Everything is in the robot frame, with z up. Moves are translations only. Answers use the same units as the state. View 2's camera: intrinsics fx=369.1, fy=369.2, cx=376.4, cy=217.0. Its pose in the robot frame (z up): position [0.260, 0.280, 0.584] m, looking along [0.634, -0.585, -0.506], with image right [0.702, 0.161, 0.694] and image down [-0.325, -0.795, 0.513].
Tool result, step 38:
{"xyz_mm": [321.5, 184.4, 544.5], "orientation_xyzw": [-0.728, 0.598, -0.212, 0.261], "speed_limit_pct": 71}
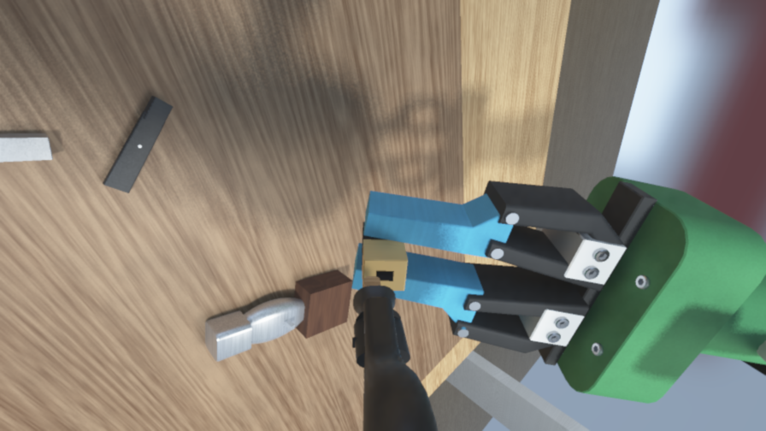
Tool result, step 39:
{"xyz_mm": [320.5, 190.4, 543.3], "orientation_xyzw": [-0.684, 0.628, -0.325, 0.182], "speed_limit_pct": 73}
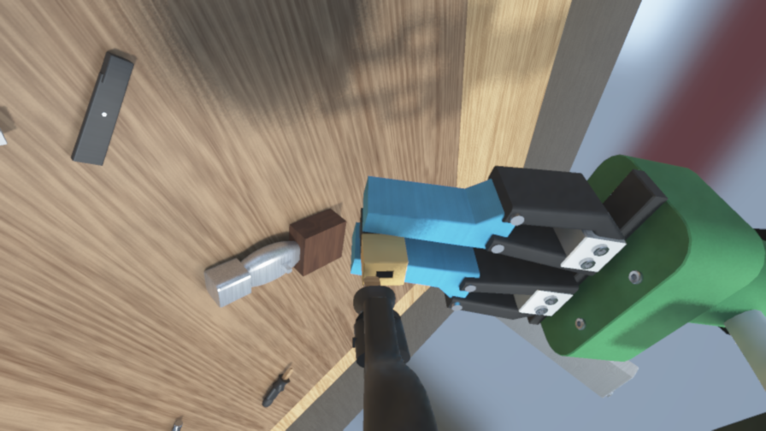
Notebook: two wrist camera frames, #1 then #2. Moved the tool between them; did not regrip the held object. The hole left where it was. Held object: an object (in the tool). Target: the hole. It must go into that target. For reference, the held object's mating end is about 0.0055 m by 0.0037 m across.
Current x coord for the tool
320.5
